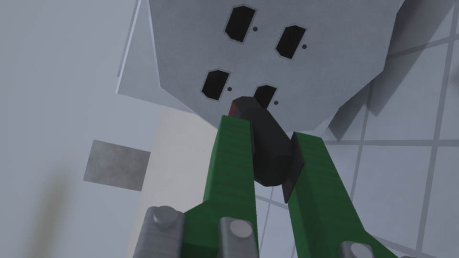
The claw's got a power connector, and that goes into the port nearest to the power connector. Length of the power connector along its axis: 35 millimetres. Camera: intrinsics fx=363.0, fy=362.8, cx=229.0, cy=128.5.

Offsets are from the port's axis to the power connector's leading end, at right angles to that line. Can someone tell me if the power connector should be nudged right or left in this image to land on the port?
It should be nudged left.
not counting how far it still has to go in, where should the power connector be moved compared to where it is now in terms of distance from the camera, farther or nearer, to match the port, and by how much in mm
nearer, 1.7 mm
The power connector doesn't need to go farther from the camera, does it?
No, it doesn't.
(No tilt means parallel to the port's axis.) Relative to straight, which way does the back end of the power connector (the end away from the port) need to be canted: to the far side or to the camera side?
Camera side
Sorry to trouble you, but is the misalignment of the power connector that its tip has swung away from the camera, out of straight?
No
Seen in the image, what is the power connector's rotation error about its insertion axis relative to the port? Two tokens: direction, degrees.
anticlockwise 7
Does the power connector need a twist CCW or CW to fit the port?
It needs a 7° twist CW.
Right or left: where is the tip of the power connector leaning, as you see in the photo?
left
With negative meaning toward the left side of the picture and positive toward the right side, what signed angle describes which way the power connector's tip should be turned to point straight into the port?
+10°
